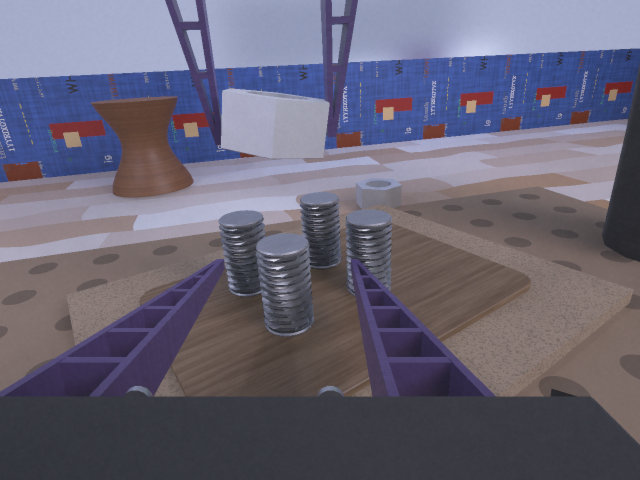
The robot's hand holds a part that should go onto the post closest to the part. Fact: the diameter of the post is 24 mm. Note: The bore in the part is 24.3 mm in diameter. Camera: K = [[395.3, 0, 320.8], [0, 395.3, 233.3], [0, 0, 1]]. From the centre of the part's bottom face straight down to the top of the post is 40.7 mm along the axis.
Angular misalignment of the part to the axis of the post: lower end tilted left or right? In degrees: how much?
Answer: Left, 9.4°

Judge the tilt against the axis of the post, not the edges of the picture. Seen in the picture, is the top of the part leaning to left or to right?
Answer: right

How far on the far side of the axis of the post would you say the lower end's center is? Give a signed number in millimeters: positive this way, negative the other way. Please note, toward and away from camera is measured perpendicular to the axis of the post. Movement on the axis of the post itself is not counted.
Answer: 2.1

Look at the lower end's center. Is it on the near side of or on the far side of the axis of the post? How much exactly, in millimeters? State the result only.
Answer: Far side, 2.1 mm

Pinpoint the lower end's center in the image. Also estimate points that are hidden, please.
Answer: [273, 148]

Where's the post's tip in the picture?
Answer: [282, 242]

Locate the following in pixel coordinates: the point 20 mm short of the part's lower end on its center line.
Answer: [277, 96]

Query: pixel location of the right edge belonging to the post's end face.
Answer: [306, 240]

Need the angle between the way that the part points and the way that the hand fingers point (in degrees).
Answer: 9.8°

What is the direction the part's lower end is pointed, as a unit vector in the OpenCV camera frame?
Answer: [-0.12, 0.92, 0.36]

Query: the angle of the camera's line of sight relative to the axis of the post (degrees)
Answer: 66.7°

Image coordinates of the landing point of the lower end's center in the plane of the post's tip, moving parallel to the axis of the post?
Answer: [282, 240]

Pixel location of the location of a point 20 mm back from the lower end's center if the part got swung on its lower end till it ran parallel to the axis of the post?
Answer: [268, 96]
